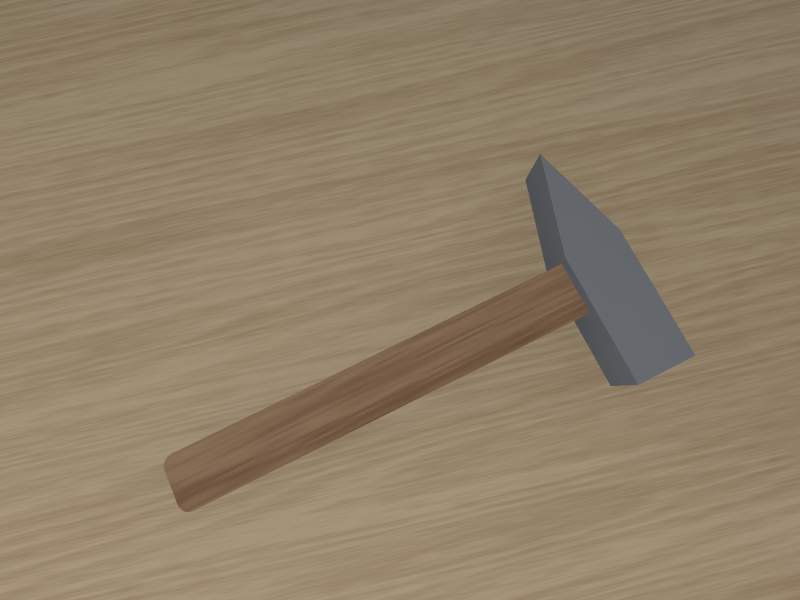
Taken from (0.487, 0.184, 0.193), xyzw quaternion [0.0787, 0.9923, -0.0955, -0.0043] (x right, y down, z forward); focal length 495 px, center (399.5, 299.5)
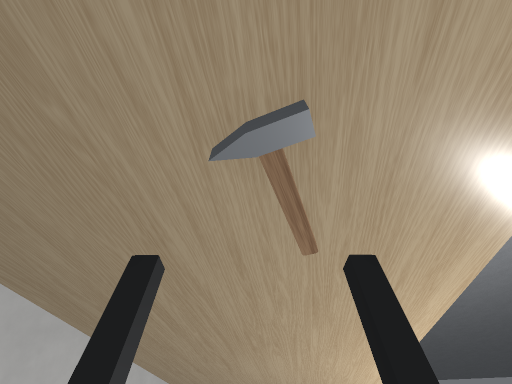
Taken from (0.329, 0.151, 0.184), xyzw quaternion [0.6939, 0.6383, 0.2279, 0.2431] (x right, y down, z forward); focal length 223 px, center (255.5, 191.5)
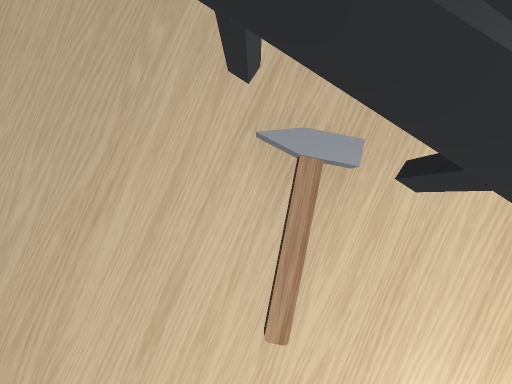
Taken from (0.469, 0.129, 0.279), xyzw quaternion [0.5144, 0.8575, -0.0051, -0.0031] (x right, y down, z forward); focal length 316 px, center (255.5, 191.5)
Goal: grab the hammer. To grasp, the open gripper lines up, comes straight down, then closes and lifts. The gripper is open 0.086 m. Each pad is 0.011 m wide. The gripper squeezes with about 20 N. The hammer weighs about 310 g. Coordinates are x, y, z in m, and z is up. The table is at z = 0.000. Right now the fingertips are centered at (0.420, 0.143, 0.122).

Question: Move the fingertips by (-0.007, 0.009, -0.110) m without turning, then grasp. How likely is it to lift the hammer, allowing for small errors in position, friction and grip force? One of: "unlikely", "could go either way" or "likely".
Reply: could go either way
